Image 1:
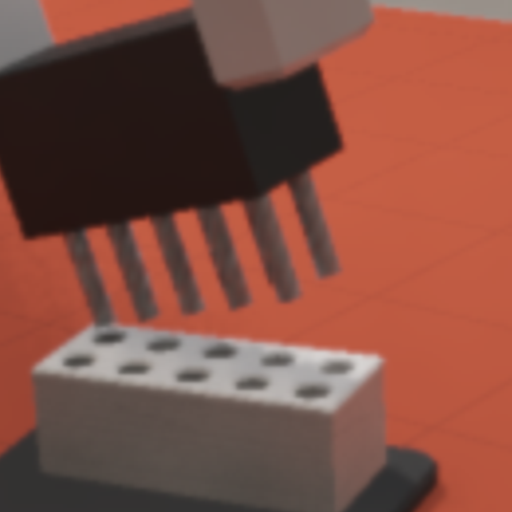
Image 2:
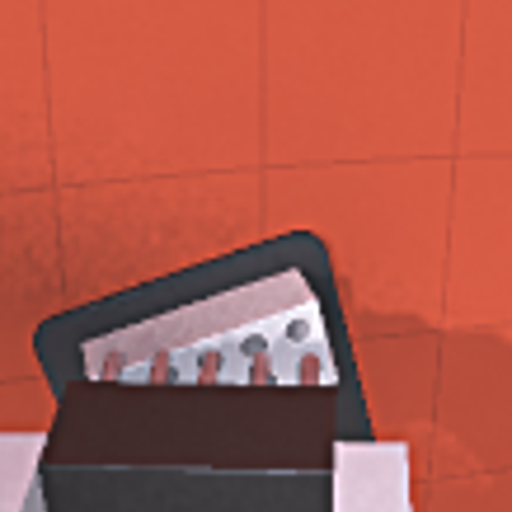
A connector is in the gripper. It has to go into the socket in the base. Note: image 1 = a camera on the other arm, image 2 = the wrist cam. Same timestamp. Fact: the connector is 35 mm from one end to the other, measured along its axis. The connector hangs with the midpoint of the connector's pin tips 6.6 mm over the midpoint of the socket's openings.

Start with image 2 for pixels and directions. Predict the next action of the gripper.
Tilt the connector's back end 17° right, pivoting on its leading end. Twist it 14° counterclockwise, as seen from its back end. Move the connector 5 mm away from the camera. Then guide it straight in.
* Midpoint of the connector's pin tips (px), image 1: (214, 299)
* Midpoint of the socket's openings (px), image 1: (206, 362)
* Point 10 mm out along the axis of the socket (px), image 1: (201, 287)
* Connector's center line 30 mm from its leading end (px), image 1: (135, 69)
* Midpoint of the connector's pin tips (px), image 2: (213, 379)
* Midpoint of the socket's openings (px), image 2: (217, 382)
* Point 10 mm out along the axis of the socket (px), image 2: (228, 410)
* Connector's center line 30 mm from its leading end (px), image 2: (190, 495)
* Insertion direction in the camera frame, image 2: [-0.27, -0.54, 0.80]
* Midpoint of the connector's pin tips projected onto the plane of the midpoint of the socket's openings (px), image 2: (206, 361)
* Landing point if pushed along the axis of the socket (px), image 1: (216, 348)
